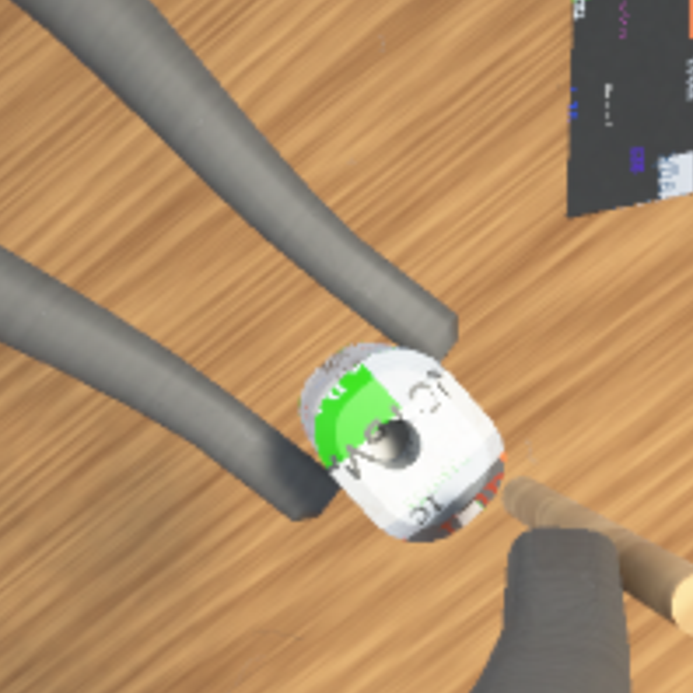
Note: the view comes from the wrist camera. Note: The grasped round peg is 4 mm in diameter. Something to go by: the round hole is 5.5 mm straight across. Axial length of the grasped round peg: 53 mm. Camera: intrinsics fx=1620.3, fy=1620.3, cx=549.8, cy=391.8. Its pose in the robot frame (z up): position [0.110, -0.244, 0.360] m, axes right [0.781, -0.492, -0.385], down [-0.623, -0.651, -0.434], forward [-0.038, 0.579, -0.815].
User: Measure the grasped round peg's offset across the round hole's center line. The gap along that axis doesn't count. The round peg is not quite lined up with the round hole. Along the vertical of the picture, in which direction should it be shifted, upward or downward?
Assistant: Upward
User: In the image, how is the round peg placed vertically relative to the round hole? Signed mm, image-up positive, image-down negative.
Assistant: -3.4 mm
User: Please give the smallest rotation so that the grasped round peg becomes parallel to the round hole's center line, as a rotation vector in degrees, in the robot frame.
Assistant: [-2, -1, -1]
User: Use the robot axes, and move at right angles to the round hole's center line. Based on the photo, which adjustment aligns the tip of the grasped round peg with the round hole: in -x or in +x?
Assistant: -x
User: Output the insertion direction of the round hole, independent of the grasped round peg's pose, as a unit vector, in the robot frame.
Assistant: [-0.16, 0.69, -0.70]
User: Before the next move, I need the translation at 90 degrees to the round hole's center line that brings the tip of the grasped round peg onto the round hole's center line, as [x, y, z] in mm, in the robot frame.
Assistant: [-5.4, 5.7, 6.8]
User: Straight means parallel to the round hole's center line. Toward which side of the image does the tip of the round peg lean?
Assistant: Left
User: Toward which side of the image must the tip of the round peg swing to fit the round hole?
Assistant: Right
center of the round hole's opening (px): (396,445)
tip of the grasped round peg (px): (522,497)
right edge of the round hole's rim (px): (421,444)
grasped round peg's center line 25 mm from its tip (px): (588,537)
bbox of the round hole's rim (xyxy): [370, 419, 421, 470]
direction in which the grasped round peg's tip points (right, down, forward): [-0.23, -0.06, 0.97]
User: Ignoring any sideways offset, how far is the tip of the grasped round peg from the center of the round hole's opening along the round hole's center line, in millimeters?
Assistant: Hard to tell when looking along the axis: about 18 to 37 mm. A side view would help.
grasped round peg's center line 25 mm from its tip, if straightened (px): (576,532)
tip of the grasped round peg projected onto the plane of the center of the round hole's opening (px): (487,474)
